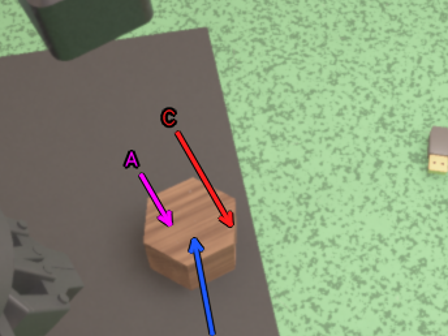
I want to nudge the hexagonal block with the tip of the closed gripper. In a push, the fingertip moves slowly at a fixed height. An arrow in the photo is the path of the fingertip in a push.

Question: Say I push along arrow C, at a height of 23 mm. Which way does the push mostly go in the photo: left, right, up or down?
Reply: down

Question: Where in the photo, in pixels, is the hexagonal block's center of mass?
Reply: (192, 233)

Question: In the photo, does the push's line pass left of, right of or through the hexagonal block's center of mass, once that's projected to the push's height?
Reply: Right of it

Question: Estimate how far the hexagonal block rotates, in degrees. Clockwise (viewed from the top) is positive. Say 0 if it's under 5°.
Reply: 49
